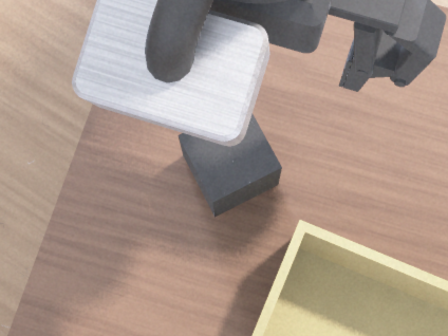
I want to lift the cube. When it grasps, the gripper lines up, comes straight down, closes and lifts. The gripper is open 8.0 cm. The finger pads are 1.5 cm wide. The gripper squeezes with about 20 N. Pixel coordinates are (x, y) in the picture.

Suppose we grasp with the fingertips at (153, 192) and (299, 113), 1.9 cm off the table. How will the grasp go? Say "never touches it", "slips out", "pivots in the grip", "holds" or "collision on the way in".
holds
